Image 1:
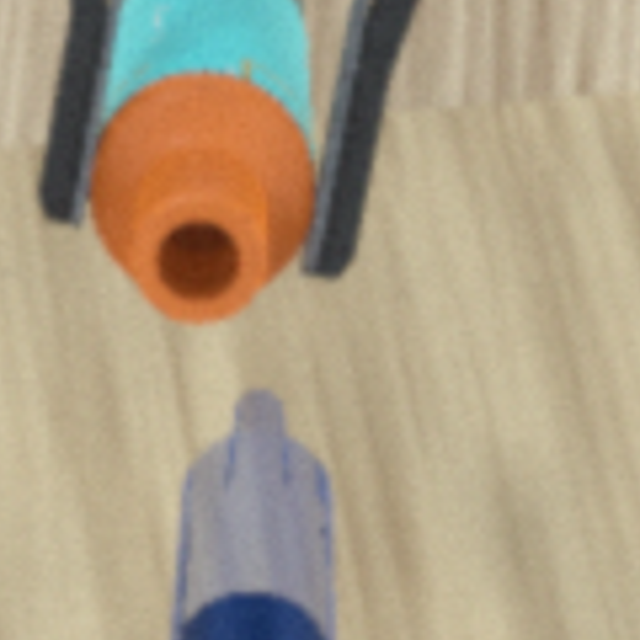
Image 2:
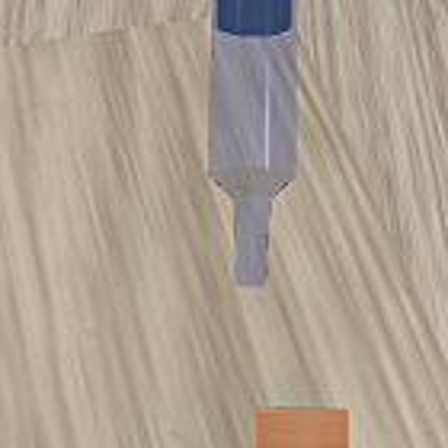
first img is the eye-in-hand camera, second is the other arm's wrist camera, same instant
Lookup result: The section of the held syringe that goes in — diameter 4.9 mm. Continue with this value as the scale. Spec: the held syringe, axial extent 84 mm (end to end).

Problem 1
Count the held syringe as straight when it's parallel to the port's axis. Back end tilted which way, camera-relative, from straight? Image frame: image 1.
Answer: Away from the camera.
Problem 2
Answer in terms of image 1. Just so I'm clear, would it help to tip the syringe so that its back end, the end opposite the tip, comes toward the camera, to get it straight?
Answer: Yes
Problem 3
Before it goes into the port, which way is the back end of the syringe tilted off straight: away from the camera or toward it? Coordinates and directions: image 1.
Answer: The back end is tilted 2° away from the camera.
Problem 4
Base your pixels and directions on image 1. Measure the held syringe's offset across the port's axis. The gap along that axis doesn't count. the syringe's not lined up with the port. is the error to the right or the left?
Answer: to the right
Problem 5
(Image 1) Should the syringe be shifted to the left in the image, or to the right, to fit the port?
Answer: It should be shifted to the left.
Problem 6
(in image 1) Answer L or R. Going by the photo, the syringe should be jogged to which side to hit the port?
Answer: L
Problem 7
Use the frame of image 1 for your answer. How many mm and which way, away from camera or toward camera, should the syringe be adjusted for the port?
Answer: 6.2 mm toward the camera.
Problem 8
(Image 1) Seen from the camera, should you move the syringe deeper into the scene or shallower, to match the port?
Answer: Shallower
